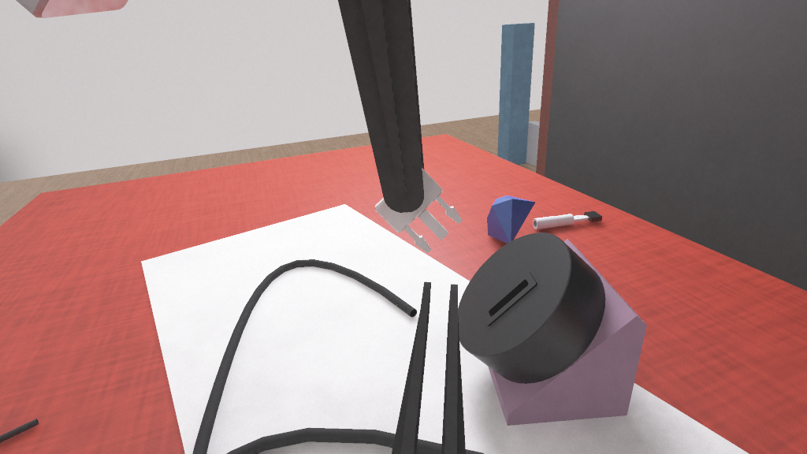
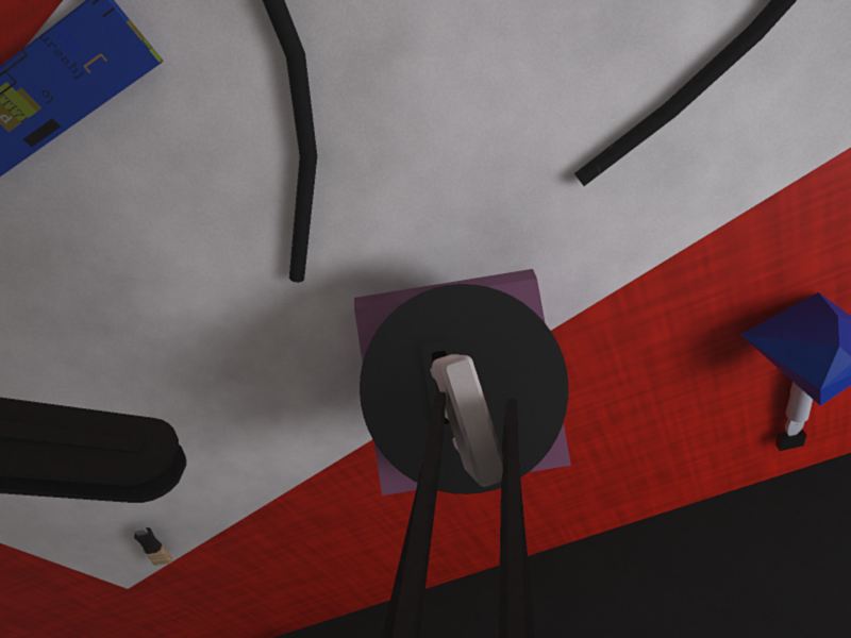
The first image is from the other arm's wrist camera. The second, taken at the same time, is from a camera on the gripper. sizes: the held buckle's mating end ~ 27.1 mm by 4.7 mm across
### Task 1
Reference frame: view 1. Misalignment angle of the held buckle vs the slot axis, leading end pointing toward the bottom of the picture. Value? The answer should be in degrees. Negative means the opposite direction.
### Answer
5.8
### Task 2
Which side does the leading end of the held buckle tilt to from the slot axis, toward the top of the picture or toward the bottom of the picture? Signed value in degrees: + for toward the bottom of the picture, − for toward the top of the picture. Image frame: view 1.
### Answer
5.8
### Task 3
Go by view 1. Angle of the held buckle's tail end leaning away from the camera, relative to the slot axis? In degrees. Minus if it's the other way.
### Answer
6.9
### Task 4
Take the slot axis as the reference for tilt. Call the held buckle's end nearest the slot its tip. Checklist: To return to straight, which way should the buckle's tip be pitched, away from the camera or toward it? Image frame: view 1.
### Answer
The tip should be pitched 6.9° away from the camera.
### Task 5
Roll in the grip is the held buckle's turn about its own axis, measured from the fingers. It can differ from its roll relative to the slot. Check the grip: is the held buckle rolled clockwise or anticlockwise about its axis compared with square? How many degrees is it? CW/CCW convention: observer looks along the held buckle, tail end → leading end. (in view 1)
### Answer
anticlockwise, 22.3 deg
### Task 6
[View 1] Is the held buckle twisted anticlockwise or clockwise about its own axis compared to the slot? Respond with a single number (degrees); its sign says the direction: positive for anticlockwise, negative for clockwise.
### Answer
8.9
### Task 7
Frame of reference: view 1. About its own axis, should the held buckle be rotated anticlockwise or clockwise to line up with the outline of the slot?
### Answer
clockwise
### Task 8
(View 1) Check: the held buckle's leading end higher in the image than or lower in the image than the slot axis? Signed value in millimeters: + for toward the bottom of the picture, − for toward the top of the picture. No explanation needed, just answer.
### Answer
-4.0
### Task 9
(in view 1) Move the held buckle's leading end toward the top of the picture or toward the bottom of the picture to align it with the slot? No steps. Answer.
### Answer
down
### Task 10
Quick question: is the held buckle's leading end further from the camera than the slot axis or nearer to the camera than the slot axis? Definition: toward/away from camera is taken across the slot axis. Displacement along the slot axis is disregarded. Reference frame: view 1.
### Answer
nearer
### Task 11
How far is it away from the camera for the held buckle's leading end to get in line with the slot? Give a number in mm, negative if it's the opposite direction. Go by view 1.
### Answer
0.6
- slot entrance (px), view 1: (508, 298)
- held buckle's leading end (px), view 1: (444, 235)
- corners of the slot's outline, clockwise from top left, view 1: (488, 311), (525, 278), (529, 284), (490, 317)
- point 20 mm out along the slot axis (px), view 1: (483, 277)
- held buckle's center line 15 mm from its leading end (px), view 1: (424, 215)
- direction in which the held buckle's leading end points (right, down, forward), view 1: [0.69, 0.69, 0.20]
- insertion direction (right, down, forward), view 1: [0.74, 0.59, 0.31]
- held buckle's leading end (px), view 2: (449, 405)
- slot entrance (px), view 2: (444, 387)
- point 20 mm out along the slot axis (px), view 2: (444, 388)
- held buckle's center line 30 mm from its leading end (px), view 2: (470, 418)
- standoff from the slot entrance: 53.3 mm
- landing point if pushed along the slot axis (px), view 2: (446, 397)
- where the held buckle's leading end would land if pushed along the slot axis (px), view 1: (513, 293)
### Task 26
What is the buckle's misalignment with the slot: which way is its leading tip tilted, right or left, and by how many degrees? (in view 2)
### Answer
Left, 8.6 degrees
